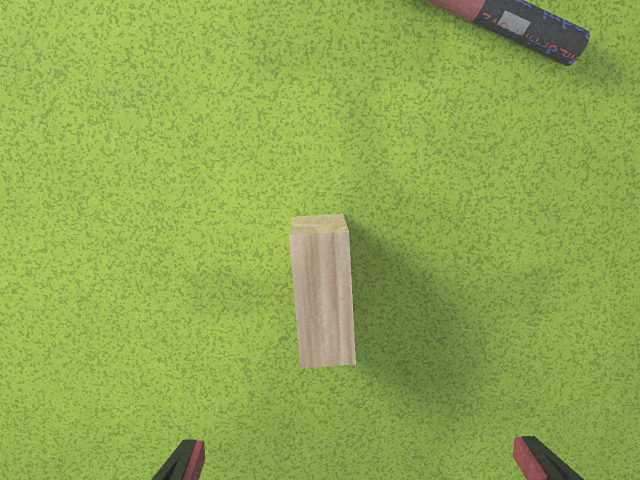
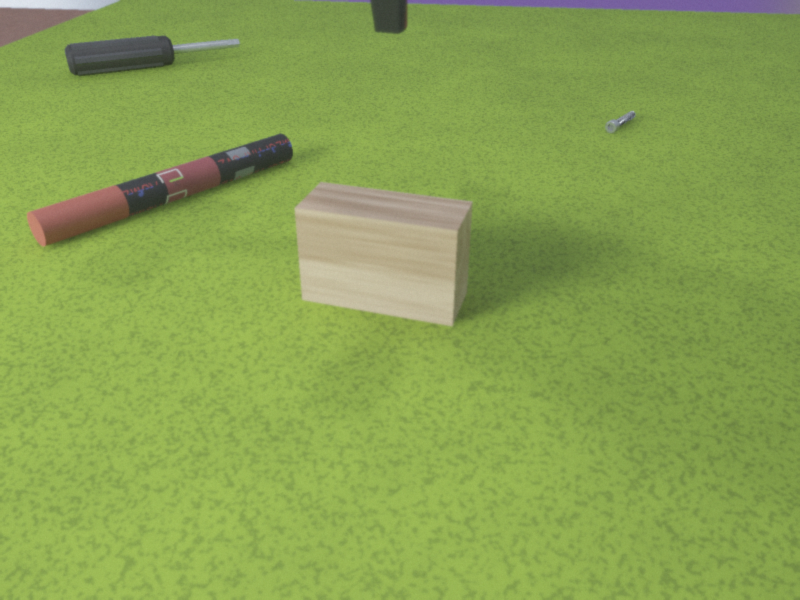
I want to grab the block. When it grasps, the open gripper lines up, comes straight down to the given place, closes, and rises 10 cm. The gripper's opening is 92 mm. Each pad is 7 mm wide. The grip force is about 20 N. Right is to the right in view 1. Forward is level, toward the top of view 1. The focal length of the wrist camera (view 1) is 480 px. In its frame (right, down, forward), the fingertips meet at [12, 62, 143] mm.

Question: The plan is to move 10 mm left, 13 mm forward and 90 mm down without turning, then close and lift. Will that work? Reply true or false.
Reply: true
